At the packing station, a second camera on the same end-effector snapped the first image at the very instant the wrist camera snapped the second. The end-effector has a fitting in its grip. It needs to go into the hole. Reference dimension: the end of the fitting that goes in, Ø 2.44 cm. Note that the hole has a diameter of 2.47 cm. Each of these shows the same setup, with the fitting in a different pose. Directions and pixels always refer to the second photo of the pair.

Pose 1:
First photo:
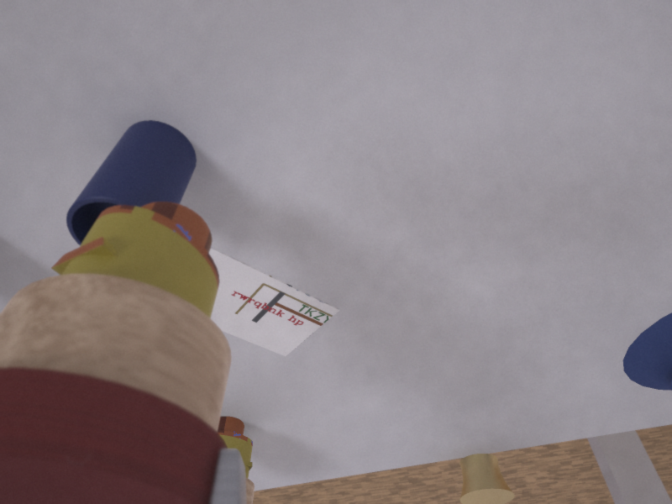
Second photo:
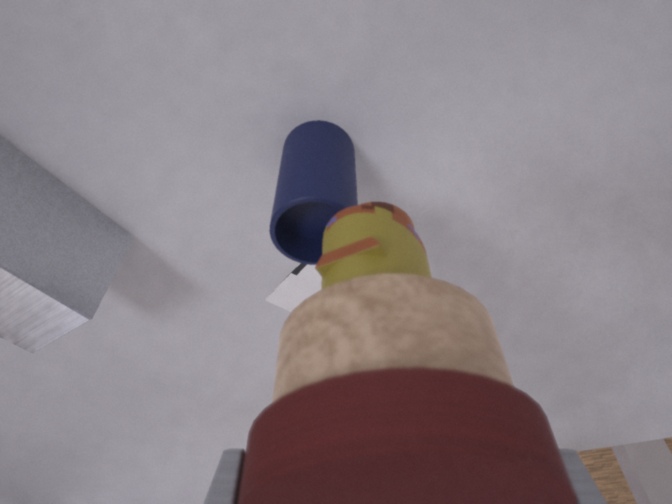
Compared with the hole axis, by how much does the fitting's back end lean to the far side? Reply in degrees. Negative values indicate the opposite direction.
0

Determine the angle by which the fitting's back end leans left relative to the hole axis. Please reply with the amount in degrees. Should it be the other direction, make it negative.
0
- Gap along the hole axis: 0 mm

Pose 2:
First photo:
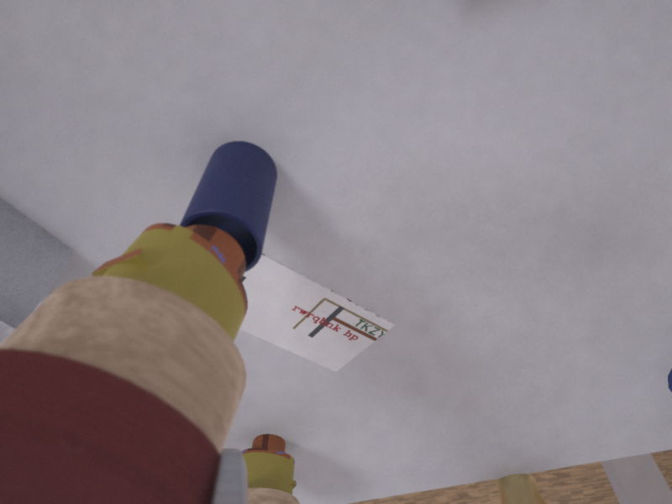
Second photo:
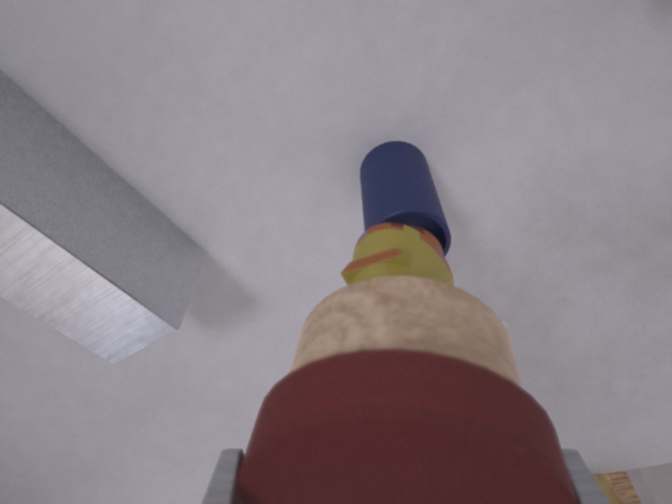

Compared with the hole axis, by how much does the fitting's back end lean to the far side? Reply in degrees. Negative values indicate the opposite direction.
-6

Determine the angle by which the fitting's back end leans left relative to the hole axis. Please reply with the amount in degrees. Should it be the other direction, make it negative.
7
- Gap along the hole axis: 5 mm

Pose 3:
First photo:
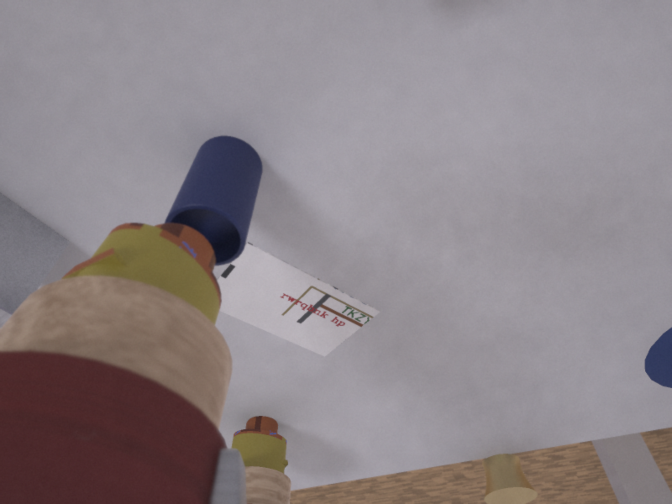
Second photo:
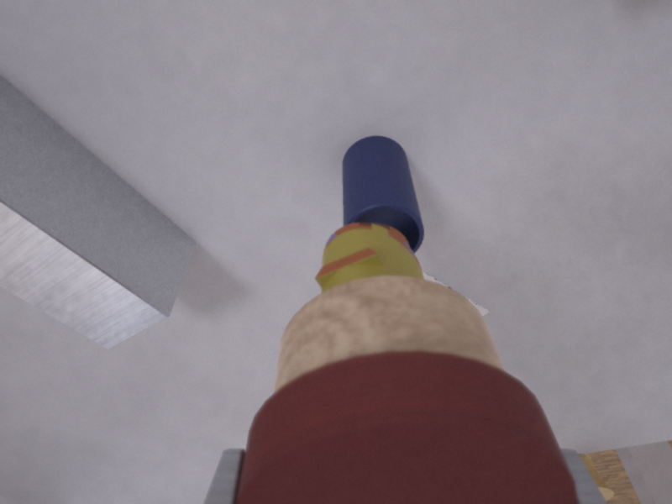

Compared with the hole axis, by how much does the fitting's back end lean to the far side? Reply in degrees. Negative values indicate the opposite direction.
-6

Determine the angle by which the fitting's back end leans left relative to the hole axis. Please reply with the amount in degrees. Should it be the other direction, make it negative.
-1
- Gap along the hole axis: 12 mm
